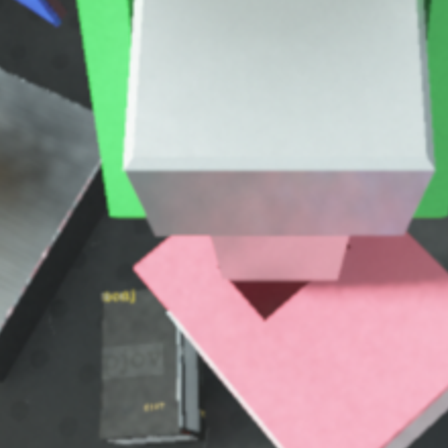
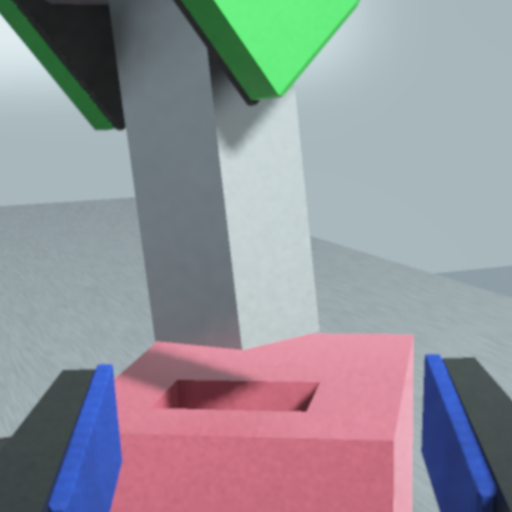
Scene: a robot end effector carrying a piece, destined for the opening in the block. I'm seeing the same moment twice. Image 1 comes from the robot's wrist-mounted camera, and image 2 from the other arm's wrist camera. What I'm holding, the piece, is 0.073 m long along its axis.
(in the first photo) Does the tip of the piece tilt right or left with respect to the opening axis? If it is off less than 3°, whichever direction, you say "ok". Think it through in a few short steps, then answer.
Tip at (279, 244)
50 mm back along its center line: (279, 128)
If it were straight, that would be at (238, 133)
The difference has a component of 40.3 px right
At about 7.51 px/mm, that's 40.3 / 7.51 = 5.4 mm
Its top leans asin(5.4 / 50) = 6° that way, so its tip points left
Answer: left

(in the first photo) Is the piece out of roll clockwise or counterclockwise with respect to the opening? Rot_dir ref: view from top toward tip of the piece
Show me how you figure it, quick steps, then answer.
Across its tip, its midline runs from (222, 244) to (336, 244)
Matched to the opening, that would run from (235, 279) to (322, 209)
So it's rolled about 40° clockwise
Answer: clockwise

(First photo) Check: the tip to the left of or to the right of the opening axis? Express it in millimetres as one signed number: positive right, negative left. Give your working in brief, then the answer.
Tip at (279, 244), opening at (283, 256)
Gap along the axis ≈ 9.1 mm
Pushed straight in, it lands at (284, 257)
Its miss has a component of 1.1 px right
Scale that way ≈ 4.84 px/mm
Offset = 1.1 / 4.84 = 0.2 mm
Answer: 0.2
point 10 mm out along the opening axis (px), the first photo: (277, 242)
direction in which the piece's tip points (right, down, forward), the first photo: [-0.01, 0.31, 0.95]
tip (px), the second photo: (235, 336)
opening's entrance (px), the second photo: (238, 394)
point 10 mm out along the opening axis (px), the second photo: (235, 331)
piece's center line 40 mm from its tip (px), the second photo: (202, 60)
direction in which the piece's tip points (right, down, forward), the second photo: [0.11, 0.97, 0.22]
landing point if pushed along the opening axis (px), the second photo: (237, 394)
